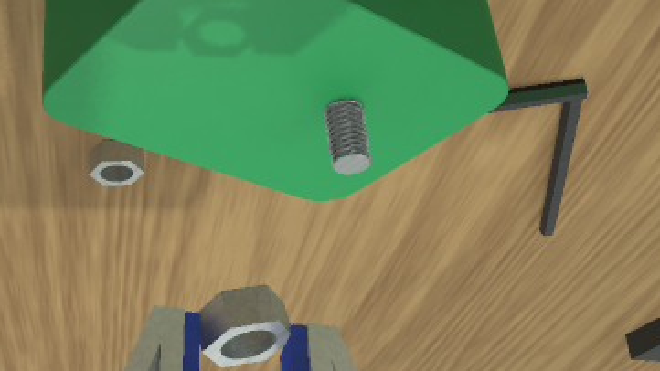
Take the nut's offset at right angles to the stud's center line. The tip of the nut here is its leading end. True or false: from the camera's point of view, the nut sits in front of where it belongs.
True
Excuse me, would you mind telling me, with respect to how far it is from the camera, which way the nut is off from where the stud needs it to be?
Too near the camera
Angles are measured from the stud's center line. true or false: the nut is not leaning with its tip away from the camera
false
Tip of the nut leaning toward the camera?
No
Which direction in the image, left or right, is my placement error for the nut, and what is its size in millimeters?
Left, 17 mm
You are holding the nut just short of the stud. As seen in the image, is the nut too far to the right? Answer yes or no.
No
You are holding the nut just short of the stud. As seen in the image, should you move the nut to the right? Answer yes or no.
Yes
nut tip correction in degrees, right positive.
10
